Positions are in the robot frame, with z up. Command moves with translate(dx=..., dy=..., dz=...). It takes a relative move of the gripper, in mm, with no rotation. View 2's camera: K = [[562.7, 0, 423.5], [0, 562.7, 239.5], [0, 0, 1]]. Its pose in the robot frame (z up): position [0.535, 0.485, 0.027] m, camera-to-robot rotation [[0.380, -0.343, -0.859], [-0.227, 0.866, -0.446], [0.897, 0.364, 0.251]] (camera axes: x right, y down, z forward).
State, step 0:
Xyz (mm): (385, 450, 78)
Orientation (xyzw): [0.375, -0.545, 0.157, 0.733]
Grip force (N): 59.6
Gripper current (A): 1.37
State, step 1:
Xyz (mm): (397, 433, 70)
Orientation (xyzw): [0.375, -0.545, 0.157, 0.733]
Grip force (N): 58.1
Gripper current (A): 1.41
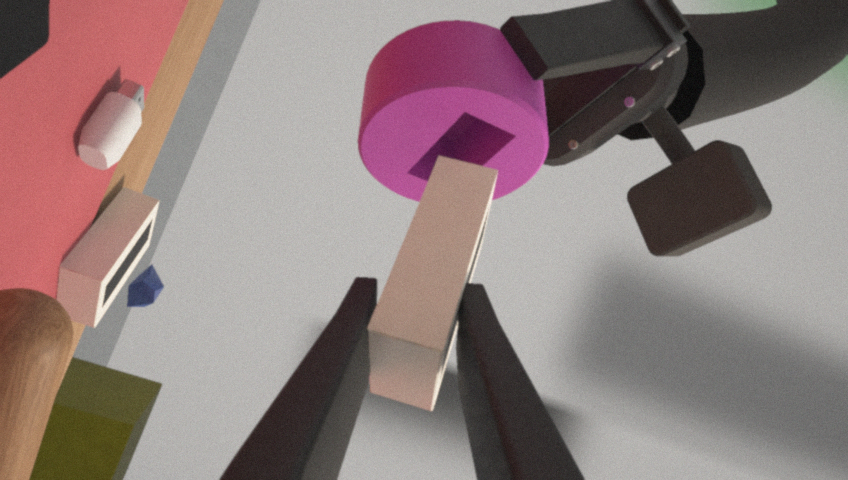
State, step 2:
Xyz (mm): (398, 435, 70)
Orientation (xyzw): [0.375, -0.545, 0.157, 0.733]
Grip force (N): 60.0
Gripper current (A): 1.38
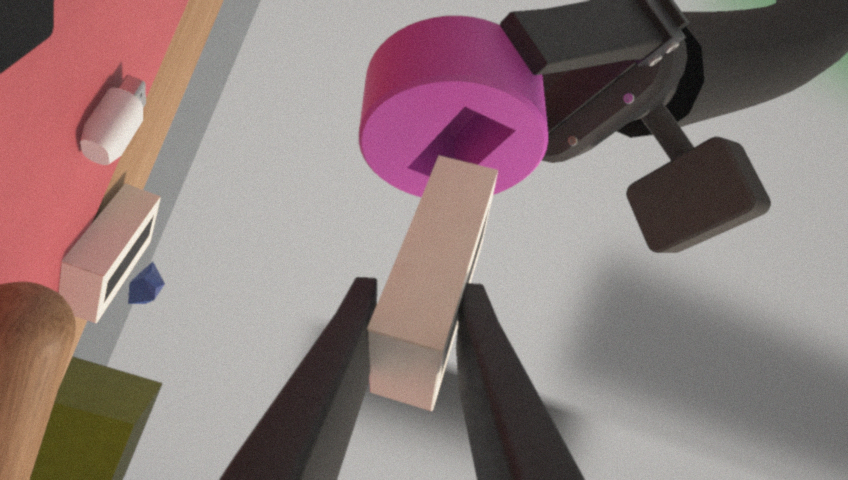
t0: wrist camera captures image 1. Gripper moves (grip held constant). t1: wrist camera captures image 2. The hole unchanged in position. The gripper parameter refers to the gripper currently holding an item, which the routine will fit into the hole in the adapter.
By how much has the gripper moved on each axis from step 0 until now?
(13, -15, -8)
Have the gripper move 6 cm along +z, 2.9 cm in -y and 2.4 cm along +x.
translate(dx=24, dy=-29, dz=60)
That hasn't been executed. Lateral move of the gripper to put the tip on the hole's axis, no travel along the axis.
translate(dx=-3, dy=0, dz=0)
